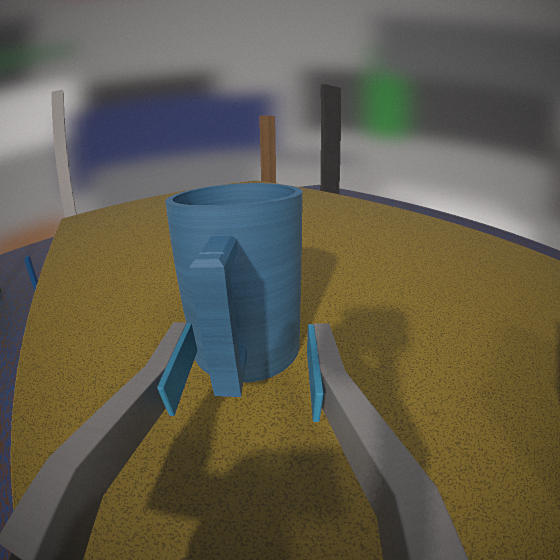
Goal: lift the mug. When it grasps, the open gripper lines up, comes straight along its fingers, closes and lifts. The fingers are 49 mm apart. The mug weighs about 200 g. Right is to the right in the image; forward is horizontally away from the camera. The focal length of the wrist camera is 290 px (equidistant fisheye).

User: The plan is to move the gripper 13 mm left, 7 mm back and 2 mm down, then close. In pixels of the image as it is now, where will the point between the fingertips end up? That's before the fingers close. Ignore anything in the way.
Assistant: (217, 350)

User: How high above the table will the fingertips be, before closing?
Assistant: 41 mm

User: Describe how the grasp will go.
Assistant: It's held firmly, and lifts cleanly.
